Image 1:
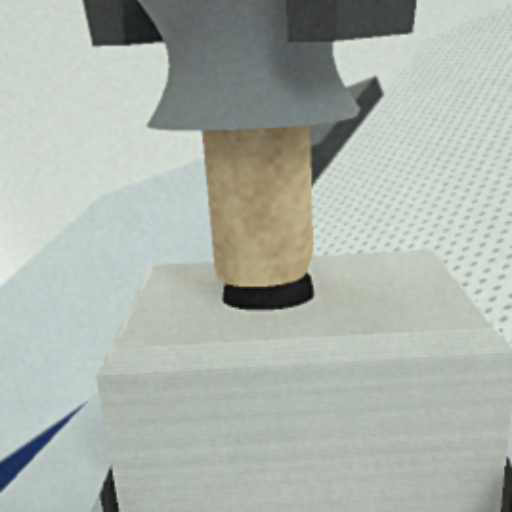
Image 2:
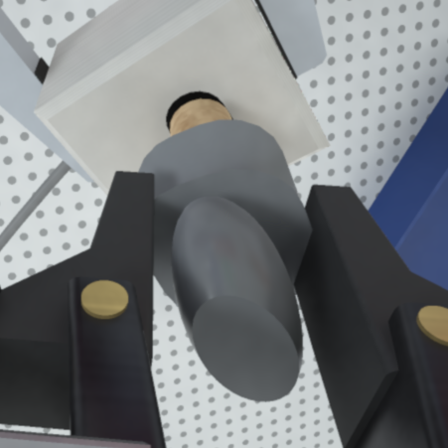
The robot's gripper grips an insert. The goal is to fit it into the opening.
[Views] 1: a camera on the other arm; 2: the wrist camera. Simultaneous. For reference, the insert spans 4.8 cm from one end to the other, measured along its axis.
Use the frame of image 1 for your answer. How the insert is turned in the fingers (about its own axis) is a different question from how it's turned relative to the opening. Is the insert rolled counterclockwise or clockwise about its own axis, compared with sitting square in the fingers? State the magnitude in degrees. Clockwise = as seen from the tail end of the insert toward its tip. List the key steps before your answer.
Across its tip, its midline runs from (224, 266) to (308, 265)
Square in the fingers, that would run from (233, 261) to (301, 271)
So it's rolled about 29° counterclockwise
So: 29° counterclockwise
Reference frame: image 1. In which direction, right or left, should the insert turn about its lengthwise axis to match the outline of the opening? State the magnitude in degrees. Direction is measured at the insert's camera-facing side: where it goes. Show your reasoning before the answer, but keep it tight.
Across its tip, its midline runs from (224, 266) to (308, 265)
Matched to the opening, that would run from (224, 268) to (308, 263)
So it's rolled about 9° left
So: 9° right
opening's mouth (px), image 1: (268, 287)
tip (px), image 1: (266, 266)
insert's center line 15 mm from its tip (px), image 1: (258, 137)
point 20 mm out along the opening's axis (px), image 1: (257, 116)
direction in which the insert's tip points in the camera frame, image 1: [0.05, 0.88, 0.47]
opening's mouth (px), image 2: (206, 134)
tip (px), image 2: (208, 141)
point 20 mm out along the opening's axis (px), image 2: (218, 197)
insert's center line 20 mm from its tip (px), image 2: (220, 207)
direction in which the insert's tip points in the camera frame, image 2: [0.05, -0.60, 0.79]
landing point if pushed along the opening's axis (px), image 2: (206, 133)
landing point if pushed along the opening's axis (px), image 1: (267, 287)
